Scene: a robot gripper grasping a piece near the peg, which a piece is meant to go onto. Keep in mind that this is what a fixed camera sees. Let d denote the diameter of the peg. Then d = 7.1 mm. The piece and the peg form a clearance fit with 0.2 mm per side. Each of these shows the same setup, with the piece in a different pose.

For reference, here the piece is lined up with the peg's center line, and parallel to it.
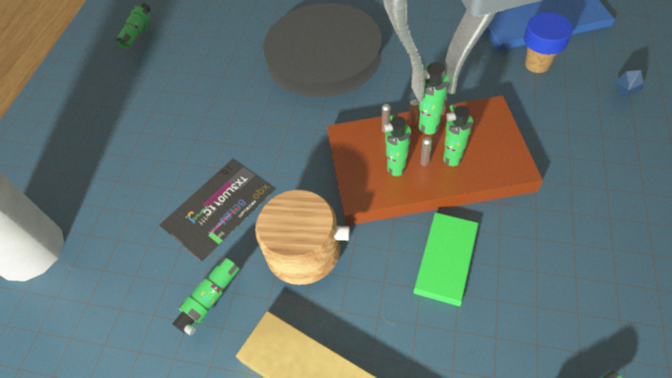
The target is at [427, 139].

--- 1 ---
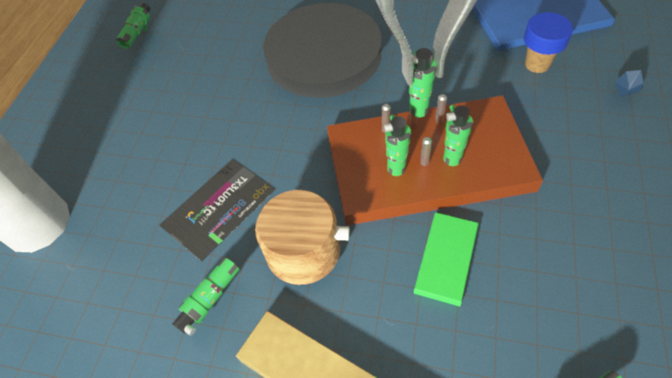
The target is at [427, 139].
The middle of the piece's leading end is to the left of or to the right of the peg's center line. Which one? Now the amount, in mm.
9 mm left
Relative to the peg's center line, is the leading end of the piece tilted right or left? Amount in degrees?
0°
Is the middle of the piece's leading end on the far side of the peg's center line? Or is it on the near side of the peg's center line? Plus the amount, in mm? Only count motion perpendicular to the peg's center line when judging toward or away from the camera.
24 mm to the far side
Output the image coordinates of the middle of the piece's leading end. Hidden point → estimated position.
[418, 110]
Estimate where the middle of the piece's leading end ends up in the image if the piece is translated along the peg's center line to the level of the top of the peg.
[418, 114]
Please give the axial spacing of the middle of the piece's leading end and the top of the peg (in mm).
5

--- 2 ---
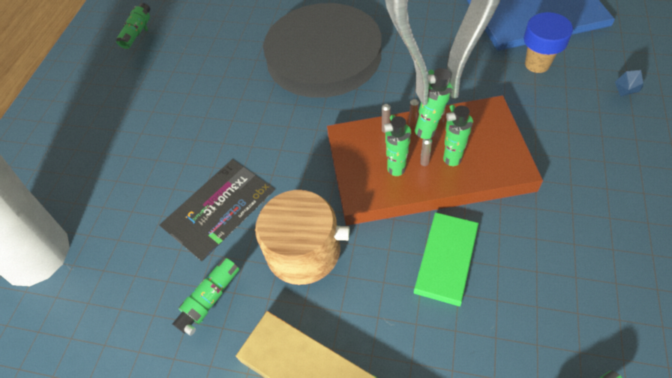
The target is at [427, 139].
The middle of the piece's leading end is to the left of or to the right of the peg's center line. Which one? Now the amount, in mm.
3 mm left
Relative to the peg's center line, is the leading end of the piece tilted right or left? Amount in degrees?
7° left
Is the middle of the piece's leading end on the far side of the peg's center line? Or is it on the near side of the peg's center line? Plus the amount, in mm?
1 mm to the far side
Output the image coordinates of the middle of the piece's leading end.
[424, 131]
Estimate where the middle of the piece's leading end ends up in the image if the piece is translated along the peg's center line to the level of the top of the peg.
[424, 137]
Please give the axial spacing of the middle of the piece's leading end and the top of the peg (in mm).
7

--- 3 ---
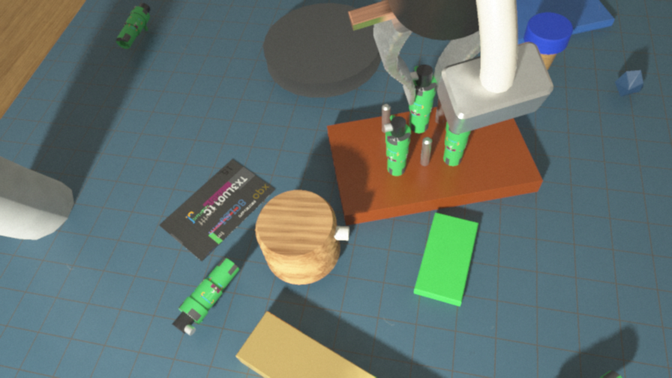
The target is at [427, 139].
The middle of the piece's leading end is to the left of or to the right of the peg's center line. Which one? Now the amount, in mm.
8 mm left
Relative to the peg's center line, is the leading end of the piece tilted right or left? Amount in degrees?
0°
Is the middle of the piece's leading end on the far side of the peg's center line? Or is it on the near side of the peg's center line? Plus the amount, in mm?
10 mm to the far side
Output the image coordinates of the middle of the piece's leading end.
[418, 125]
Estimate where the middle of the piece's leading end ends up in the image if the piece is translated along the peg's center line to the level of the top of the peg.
[418, 128]
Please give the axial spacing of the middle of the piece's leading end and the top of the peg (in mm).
3

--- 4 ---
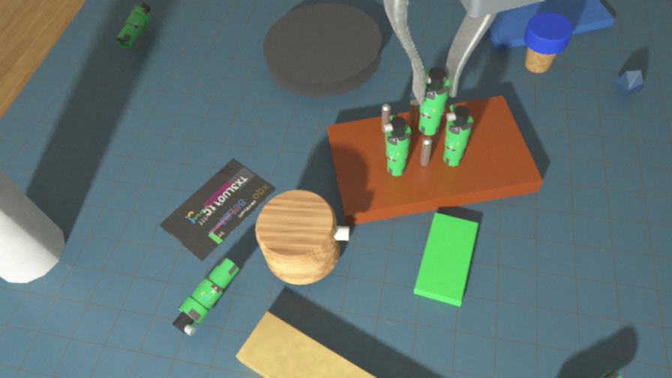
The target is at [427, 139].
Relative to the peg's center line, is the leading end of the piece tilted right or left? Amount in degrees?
1° left
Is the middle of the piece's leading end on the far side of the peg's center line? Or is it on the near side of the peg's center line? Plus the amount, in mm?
2 mm to the far side
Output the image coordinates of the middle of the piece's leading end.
[428, 127]
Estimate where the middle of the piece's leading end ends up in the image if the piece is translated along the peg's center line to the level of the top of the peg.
[427, 137]
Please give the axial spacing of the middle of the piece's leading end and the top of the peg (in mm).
12

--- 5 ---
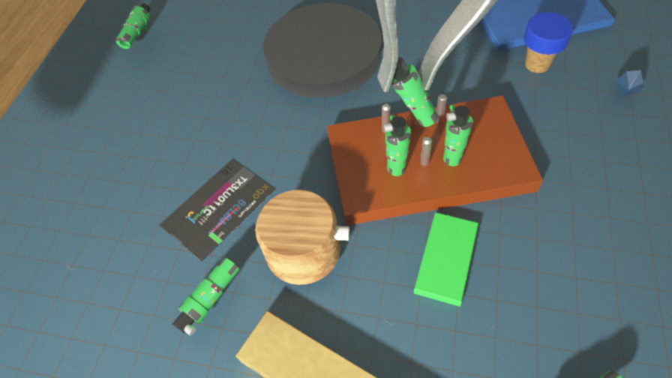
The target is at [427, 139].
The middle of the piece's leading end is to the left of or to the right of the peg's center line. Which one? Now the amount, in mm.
1 mm left
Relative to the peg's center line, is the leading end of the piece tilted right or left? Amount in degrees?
26° right
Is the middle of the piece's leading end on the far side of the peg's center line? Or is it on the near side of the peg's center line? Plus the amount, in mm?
2 mm to the far side
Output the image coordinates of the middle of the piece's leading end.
[428, 118]
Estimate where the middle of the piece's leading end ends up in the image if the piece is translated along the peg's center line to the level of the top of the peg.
[426, 137]
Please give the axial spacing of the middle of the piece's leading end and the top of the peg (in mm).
22

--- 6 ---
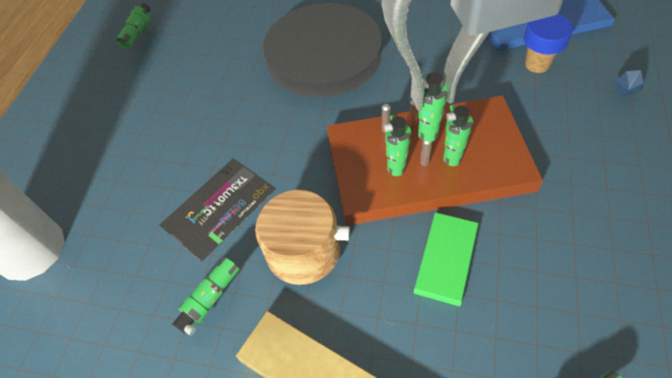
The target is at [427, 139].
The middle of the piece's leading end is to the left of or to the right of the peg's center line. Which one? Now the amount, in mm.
0 mm
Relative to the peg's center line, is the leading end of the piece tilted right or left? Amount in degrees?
0°
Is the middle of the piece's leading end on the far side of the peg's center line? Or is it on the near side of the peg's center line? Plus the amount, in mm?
0 mm
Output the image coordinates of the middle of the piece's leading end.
[428, 134]
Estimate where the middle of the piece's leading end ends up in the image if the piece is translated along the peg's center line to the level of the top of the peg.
[427, 139]
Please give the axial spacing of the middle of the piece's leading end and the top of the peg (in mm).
6

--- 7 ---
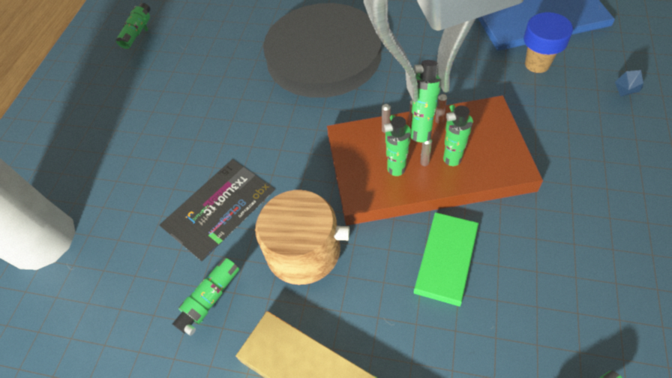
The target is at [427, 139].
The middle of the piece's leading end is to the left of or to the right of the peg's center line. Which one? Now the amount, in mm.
5 mm left
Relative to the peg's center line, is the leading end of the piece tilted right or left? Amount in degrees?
1° left
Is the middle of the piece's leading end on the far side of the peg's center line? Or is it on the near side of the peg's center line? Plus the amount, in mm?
7 mm to the near side
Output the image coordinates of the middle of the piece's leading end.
[420, 137]
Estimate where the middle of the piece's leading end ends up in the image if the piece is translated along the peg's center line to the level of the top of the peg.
[419, 145]
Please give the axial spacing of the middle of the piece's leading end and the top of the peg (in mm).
10
